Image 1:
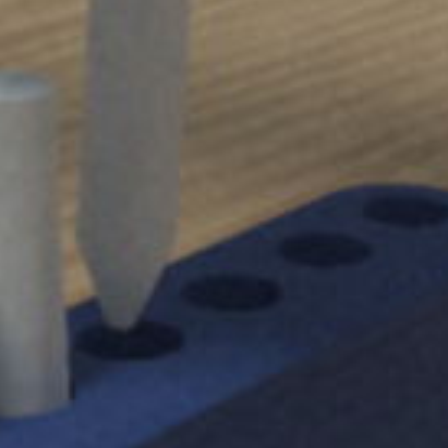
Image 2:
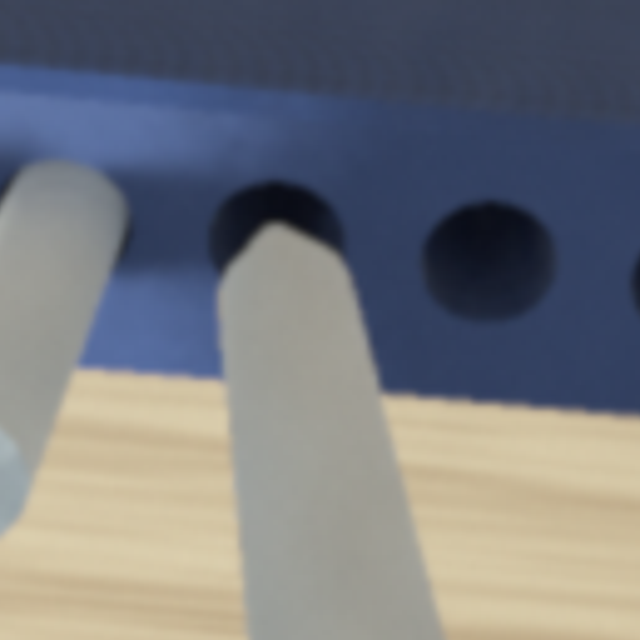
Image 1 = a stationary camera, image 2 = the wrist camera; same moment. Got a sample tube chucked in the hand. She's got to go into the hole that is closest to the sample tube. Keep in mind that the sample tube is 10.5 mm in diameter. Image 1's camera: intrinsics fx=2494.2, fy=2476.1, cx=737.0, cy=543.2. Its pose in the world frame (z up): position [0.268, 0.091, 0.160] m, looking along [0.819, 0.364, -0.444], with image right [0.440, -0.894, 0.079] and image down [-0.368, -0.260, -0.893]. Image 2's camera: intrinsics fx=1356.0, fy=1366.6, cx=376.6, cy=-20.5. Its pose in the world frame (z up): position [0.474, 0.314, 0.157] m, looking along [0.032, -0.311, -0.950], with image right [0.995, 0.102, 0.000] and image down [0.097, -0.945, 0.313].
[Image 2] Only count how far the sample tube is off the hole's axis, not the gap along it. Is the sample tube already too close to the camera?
Yes

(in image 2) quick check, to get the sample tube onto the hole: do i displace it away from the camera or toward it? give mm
away from the camera, 1.2 mm

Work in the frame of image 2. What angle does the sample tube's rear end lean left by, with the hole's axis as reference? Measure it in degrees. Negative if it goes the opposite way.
-9

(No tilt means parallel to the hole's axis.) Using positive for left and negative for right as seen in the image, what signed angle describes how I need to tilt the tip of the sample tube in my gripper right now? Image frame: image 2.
-9°
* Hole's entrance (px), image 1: x=130, y=340
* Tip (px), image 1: x=120, y=325
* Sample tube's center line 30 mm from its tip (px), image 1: x=137, y=52
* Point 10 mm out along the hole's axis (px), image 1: x=127, y=254
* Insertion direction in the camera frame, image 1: [-0.08, 0.89, 0.44]
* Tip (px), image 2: x=275, y=239
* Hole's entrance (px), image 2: x=276, y=243
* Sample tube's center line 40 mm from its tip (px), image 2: x=335, y=586
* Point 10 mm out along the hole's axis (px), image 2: x=267, y=307
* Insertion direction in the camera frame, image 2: [0.00, -0.31, 0.95]
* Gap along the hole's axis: 1.5 mm
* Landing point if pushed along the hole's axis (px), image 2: x=276, y=230
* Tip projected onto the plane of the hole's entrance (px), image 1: x=120, y=338
